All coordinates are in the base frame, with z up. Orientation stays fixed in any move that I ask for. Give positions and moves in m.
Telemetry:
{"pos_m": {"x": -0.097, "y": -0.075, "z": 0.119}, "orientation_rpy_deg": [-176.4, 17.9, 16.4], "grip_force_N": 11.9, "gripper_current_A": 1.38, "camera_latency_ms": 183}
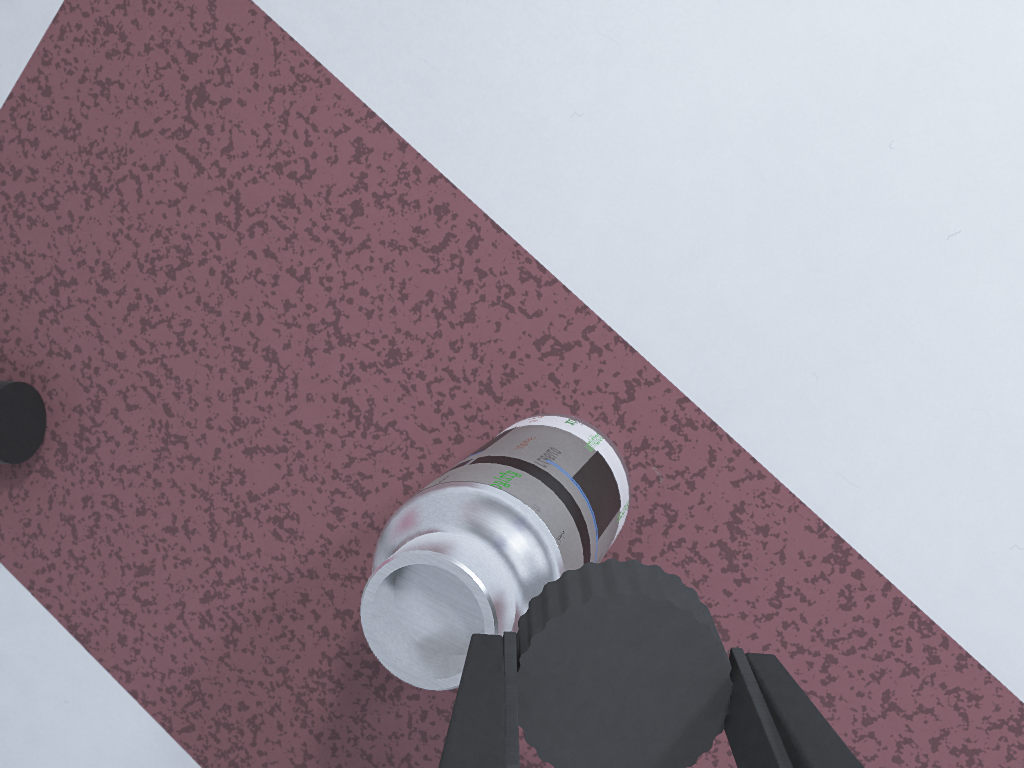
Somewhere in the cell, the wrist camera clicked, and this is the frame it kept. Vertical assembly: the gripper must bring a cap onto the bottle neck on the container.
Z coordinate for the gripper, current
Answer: 0.119
